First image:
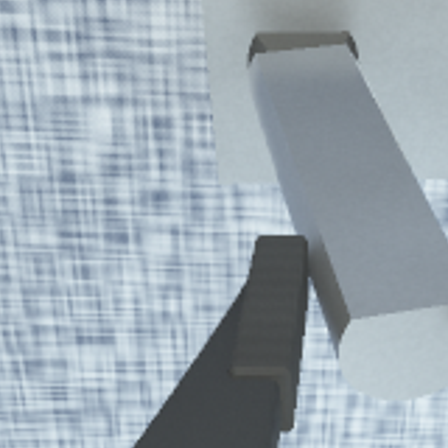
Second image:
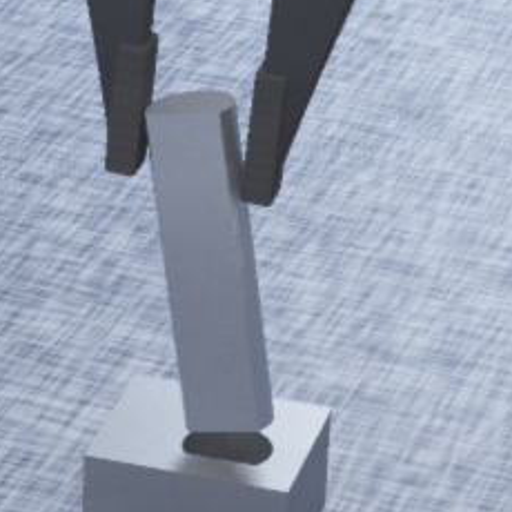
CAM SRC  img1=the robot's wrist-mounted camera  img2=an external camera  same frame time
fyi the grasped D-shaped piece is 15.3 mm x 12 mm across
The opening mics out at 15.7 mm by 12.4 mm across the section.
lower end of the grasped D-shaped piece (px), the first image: (302, 77)
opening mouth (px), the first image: (303, 63)
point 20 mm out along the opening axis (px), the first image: (305, 126)
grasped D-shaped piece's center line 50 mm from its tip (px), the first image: (396, 301)
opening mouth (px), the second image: (227, 446)
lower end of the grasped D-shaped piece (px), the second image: (229, 421)
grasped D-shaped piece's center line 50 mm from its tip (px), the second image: (194, 143)
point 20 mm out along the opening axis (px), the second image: (232, 343)
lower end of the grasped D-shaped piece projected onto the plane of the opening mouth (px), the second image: (228, 446)
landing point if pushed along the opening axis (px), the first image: (302, 63)

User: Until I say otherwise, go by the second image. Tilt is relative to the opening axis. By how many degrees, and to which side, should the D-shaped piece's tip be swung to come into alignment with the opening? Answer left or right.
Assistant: 9.2 degrees, left

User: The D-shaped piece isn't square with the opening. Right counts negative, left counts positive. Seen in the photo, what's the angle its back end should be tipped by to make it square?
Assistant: -9.2°

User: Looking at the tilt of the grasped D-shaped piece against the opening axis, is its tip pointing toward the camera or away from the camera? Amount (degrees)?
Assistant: toward, 6.2 degrees

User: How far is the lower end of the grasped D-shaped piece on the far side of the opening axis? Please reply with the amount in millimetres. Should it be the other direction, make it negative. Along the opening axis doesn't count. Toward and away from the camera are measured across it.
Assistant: 0.0

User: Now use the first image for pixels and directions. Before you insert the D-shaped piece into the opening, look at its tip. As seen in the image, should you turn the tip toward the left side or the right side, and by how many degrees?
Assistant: The right side, 10.5 degrees

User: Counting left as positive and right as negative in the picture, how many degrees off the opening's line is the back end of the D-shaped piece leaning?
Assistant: -10.5°
